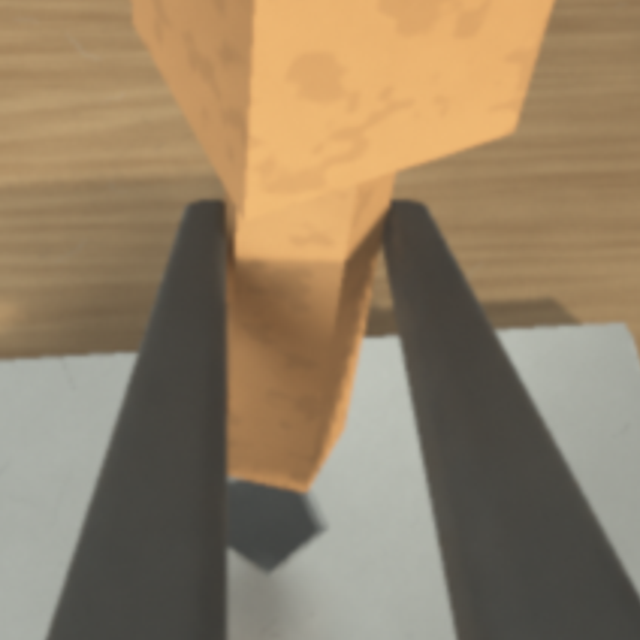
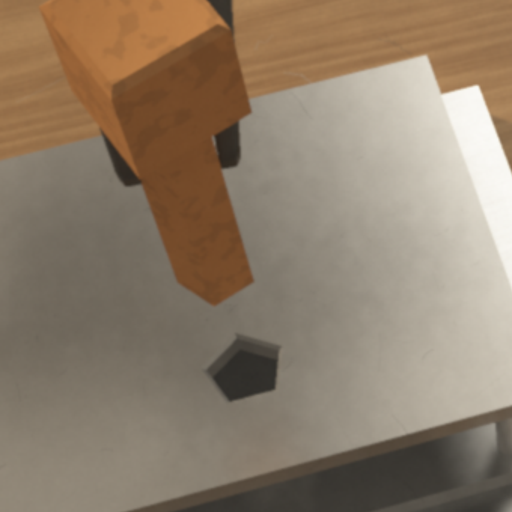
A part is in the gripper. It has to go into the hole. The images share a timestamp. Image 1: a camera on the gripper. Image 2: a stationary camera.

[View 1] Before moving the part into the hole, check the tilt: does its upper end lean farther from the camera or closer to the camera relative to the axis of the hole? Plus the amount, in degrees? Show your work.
If it were straight, the part would be seen about 23° from end-on
It's seen about 28° from end-on
Its upper end leans 28 - 23 = 5° farther from the camera, so its leading end points closer to the camera
So: Farther, 5 degrees
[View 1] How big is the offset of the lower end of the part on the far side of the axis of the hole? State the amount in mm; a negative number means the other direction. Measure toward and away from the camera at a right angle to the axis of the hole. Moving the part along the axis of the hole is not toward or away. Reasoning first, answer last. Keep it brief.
View 1: leading end at [277, 434], hole at [264, 511]
View 2: leading end at [216, 271], hole at [244, 368]
Let g be the gap along the axis, d the offset away from view 1's camera, and s the offset to the right in view 1
s ≈ 0.4 mm
In view 1 it looks 6.6 mm out along the axis: 0.34 g + 0.94 d = 6.6
In view 2 it looks 14.8 mm out along the axis: 0.55 g - 0.82 d + 0.17 s = 14.8
Solving: g = 24.2 mm, d = -1.7 mm
So: -1.7
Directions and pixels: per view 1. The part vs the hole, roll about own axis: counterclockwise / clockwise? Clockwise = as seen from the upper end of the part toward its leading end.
Counterclockwise
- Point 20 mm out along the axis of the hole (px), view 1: [272, 435]
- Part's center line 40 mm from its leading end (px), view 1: [311, 114]
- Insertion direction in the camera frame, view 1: [-0.01, 0.57, 0.82]
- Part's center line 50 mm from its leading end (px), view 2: [151, 70]
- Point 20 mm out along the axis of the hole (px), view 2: [224, 296]
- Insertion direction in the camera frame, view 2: [0.01, 0.49, 0.87]
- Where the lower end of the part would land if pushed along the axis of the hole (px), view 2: [242, 359]
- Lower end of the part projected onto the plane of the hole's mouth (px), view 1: [266, 527]
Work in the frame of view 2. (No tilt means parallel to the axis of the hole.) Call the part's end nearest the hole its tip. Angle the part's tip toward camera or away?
toward
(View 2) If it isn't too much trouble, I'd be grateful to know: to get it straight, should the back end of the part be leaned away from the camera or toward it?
Away
